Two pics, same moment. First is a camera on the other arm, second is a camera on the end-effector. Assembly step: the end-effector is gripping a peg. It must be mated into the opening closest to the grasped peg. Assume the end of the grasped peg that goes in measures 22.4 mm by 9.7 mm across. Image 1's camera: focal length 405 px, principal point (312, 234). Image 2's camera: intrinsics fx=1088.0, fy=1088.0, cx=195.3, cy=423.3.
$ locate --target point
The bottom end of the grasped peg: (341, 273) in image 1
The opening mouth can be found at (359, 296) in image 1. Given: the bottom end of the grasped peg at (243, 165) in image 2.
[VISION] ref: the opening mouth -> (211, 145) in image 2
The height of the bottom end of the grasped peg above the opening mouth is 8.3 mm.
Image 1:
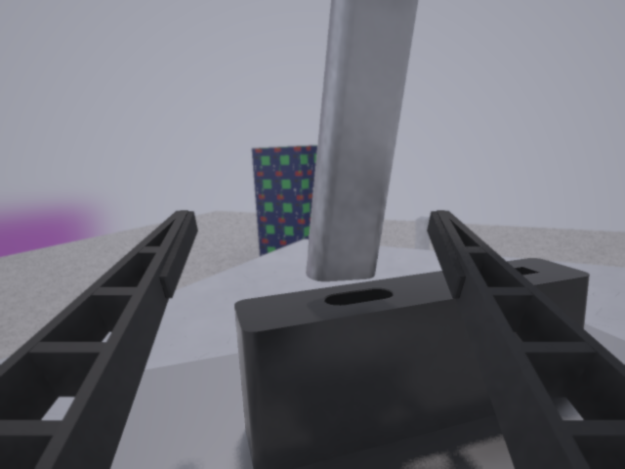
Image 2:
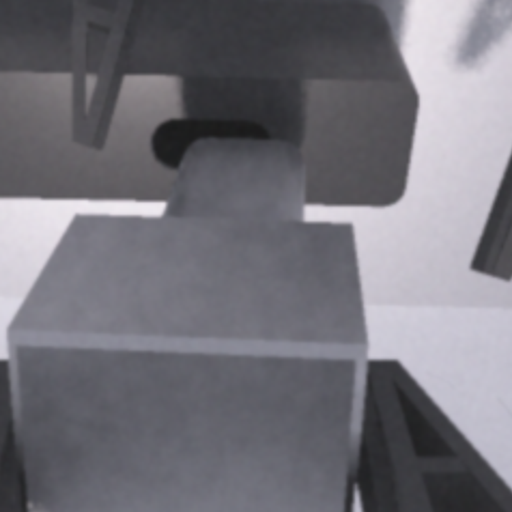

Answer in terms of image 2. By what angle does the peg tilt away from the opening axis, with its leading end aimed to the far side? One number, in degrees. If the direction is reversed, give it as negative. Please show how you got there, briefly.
If it were straight, the peg would be seen about 25° from end-on
It's seen about 15° from end-on
Its back end leans 25 - 15 = 10° to the near side, so its leading end points to the far side
=> 10
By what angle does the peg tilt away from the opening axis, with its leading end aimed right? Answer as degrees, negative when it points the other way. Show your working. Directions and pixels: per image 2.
Leading end at (243, 165)
50 mm back along its center line: (226, 257)
If it were straight, that would be at (254, 312)
The difference has a component of 25.2 px left
At about 6.83 px/mm, that's 25.2 / 6.83 = 3.7 mm
Its back end leans asin(3.7 / 50) = 4° that way, so its leading end points right
=> 4
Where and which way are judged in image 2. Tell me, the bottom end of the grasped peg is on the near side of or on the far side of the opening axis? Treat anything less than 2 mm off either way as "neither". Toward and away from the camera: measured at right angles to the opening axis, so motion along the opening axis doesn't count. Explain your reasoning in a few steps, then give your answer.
Image 2: leading end at (243, 165), opening at (211, 145)
Image 1: leading end at (341, 273), opening at (359, 296)
Let g be the gap along the axis, d the offset away from image 2's camera, and s the offset to the right in image 2
s ≈ 5.8 mm
In image 2 it looks 3.7 mm out along the axis: 0.41 g + 0.91 d - 0.03 s = 3.7
In image 1 it looks 7.0 mm out along the axis: 0.93 g + 0.31 d - 0.17 s = 7.0
Solving: g = 8.4 mm, d = 0.5 mm
=> neither
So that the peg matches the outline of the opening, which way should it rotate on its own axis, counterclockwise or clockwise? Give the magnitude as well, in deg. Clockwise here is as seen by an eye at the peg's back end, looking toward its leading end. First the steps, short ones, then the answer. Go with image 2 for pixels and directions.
Across its leading end, its midline runs from (183, 163) to (303, 167)
Matched to the opening, that would run from (183, 162) to (303, 168)
So it's rolled about 1° counterclockwise
=> Clockwise, 1 degree
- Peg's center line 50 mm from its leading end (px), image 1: (362, 104)
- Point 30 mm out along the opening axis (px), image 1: (356, 202)
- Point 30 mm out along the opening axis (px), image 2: (213, 220)
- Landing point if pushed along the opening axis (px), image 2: (241, 146)
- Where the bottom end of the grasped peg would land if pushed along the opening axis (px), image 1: (341, 298)
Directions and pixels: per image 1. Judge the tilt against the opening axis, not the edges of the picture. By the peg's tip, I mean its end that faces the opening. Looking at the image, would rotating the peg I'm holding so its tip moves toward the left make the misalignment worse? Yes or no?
Yes
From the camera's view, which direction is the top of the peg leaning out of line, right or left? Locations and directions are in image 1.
Right
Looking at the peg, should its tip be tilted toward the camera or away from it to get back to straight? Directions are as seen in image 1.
toward
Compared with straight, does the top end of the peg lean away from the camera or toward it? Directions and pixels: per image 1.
toward
